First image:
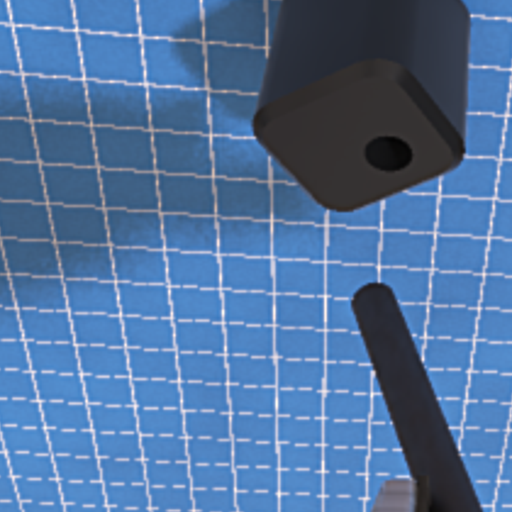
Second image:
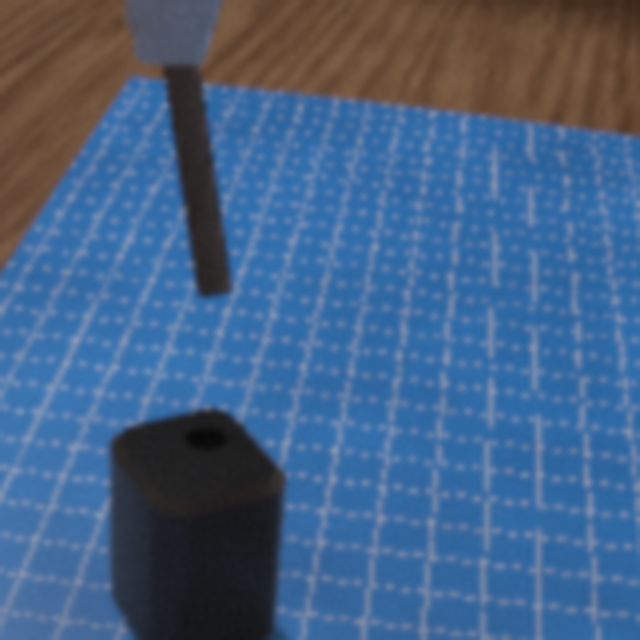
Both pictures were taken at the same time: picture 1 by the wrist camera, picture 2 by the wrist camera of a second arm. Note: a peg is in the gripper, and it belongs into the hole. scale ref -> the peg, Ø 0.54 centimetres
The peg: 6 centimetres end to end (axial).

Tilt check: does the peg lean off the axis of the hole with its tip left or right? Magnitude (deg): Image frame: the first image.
left, 16°

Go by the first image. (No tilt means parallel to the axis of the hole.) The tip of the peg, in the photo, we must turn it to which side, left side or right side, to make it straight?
right

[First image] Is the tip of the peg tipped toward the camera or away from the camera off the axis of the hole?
away

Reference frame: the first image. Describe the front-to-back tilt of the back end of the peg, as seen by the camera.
Leaning toward the camera
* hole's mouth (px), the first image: x=388, y=154
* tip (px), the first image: x=372, y=299
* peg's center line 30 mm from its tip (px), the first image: x=435, y=465
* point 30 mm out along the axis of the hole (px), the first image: x=369, y=323
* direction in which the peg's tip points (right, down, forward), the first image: [-0.32, -0.47, 0.83]
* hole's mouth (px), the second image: x=206, y=438
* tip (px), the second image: x=215, y=293
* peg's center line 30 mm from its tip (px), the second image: x=185, y=92
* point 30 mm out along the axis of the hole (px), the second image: x=213, y=268
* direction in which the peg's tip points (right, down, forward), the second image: [0.13, 0.96, 0.26]
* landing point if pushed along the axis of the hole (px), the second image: x=209, y=438
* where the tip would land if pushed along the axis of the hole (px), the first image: x=388, y=156

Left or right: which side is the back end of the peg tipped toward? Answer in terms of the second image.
Left
